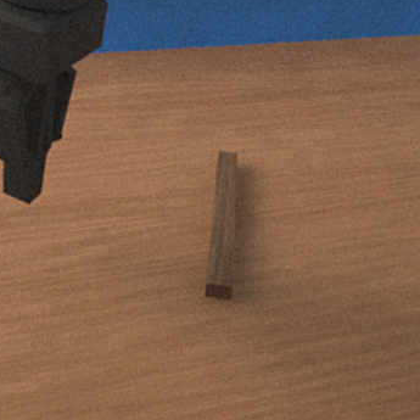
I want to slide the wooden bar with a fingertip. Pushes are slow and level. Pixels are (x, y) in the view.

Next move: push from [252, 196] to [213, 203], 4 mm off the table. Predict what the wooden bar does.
It slides, and turns counterclockwise by about 20° (seen from above).
